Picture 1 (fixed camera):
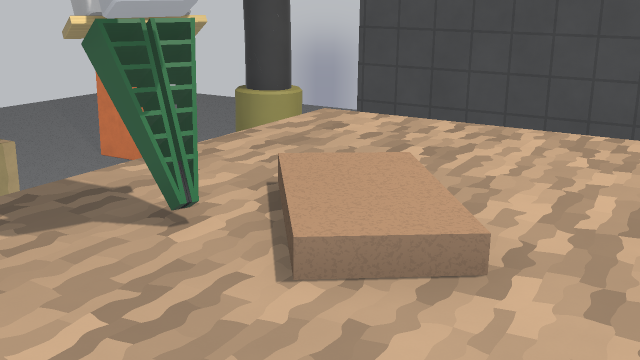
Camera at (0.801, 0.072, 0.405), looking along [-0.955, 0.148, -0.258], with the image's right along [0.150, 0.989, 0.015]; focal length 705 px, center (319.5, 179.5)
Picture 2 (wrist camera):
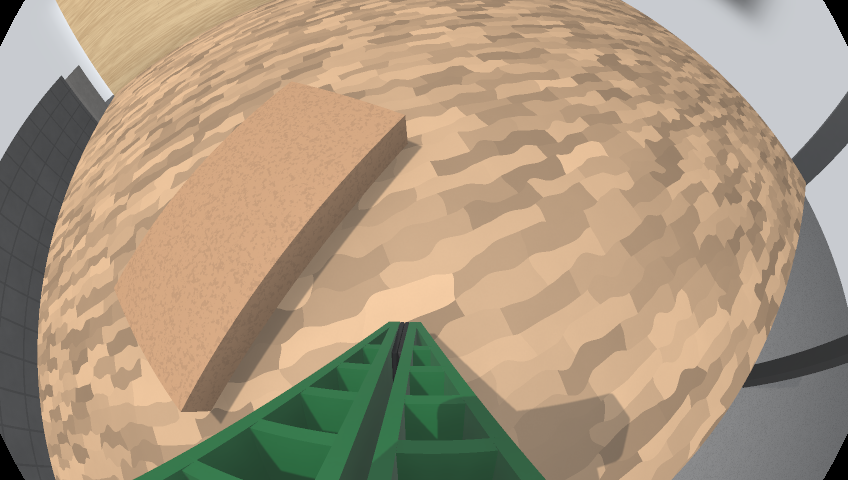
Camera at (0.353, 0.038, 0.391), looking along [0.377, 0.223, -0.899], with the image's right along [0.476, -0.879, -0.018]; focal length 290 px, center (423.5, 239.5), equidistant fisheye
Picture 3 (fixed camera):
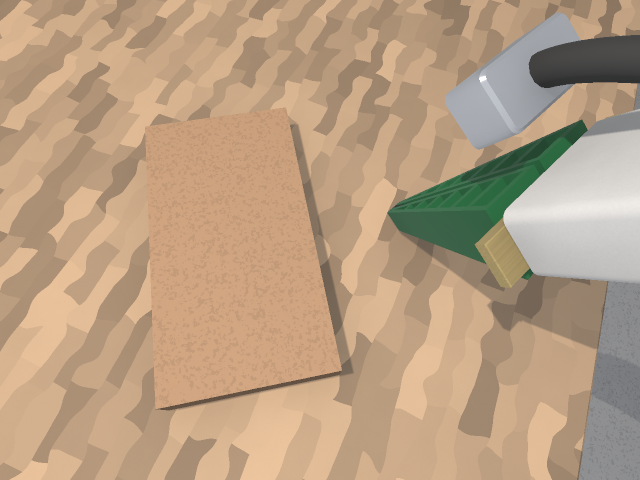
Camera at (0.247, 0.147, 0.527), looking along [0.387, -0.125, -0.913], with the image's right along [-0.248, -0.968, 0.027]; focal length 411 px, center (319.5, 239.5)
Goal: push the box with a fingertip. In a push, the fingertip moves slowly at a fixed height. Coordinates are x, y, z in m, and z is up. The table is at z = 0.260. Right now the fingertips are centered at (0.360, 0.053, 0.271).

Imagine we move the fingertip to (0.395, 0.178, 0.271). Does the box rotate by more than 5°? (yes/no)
yes
